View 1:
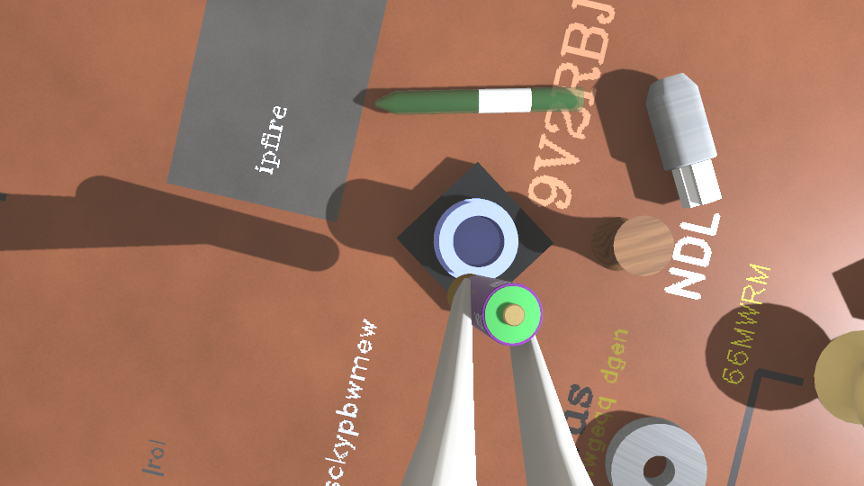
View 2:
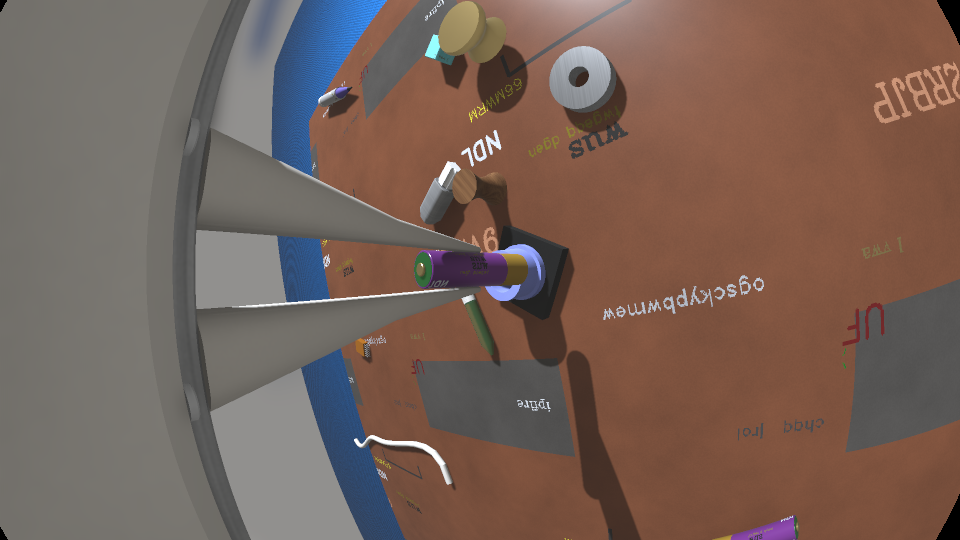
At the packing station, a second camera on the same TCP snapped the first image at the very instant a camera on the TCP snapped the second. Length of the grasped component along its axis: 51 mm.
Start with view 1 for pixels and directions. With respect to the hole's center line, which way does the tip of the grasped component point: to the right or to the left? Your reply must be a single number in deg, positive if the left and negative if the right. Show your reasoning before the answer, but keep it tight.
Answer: Tip at (469, 296)
50 mm back along its center line: (512, 314)
If it were straight, that would be at (481, 323)
The difference has a component of 31.3 px to the right
At about 4.45 px/mm, that's 31.3 / 4.45 = 7.0 mm
Its back end leans asin(7.0 / 50) = 8° that way, so its tip points to the left
Answer: +8
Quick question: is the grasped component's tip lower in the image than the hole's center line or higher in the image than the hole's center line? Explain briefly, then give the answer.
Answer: Tip at (469, 296), hole at (478, 241)
Gap along the axis ≈ 7.5 mm
Pushed straight in, it lands at (468, 293)
Its miss has a component of 51.8 px toward the bottom of the picture
Scale that way ≈ 3.0 px/mm
Offset = 51.8 / 3.0 = 17.3 mm
Answer: lower
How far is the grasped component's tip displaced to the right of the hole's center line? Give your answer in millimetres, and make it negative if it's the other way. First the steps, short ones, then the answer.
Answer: Tip at (469, 296), hole at (478, 241)
Gap along the axis ≈ 7.5 mm
Pushed straight in, it lands at (468, 293)
Its miss has a component of 10.6 px to the left
Scale that way ≈ 3.01 px/mm
Offset = 10.6 / 3.01 = 3.5 mm
Answer: -3.5
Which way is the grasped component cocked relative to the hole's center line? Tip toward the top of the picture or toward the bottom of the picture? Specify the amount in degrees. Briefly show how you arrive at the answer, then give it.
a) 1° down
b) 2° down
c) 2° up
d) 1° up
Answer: Tip at (469, 296)
50 mm back along its center line: (512, 314)
If it were straight, that would be at (481, 323)
The difference has a component of 8.2 px toward the top of the picture
At about 4.43 px/mm, that's 8.2 / 4.43 = 1.9 mm
Its back end leans asin(1.9 / 50) = 2° that way, so its tip points toward the bottom of the picture
Answer: b
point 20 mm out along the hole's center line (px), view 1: (483, 242)
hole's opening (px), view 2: (500, 276)
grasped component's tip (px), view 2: (517, 269)
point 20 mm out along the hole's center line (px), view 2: (472, 281)
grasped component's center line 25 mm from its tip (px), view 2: (475, 269)
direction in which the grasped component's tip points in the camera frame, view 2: [0.78, 0.00, 0.62]
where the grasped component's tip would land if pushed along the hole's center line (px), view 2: (526, 267)
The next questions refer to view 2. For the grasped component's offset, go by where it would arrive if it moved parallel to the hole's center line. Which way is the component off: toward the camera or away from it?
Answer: Toward the camera, 17.5 mm.
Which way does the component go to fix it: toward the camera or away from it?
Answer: Away from the camera, 17.5 mm.
